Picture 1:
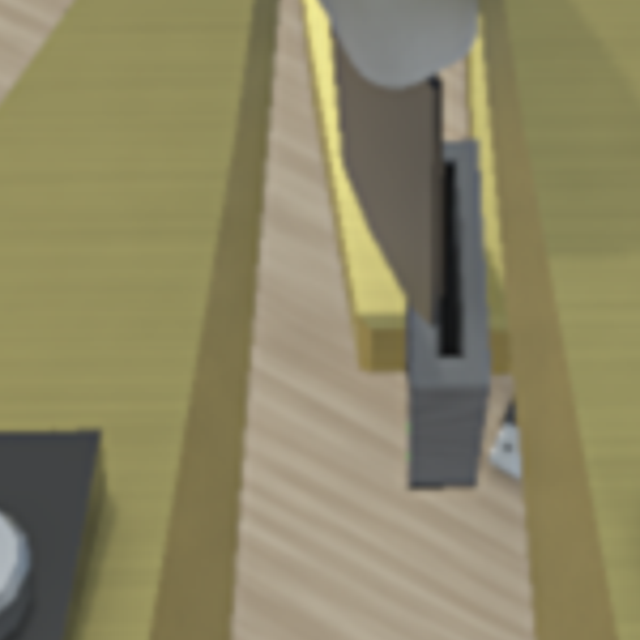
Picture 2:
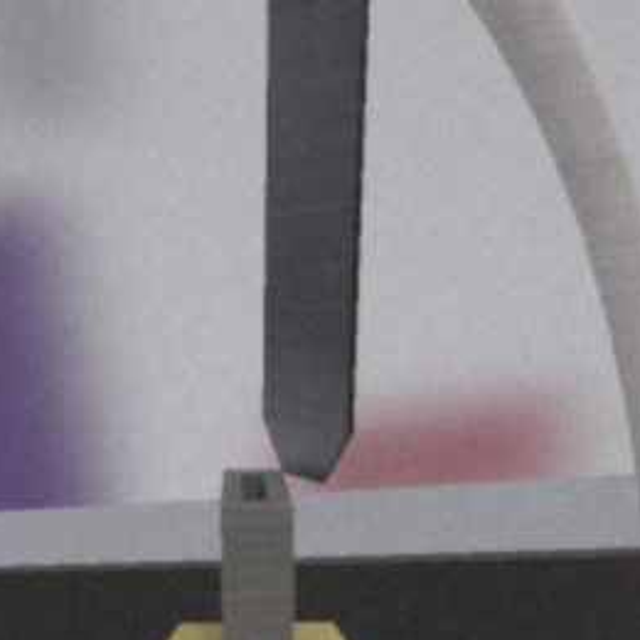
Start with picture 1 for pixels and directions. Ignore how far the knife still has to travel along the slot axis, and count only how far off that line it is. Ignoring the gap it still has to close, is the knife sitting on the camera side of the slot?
Yes

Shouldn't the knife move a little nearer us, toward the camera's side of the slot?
No

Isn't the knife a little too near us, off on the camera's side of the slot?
Yes

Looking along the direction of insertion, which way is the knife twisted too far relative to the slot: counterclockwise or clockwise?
counterclockwise

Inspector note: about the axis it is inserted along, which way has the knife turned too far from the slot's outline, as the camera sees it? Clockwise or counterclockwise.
counterclockwise

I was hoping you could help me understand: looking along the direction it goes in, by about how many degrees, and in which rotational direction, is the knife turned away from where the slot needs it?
27° counterclockwise

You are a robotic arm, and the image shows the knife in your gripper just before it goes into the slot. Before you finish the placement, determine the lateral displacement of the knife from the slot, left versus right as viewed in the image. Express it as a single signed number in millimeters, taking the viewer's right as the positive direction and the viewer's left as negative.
-7.4 mm
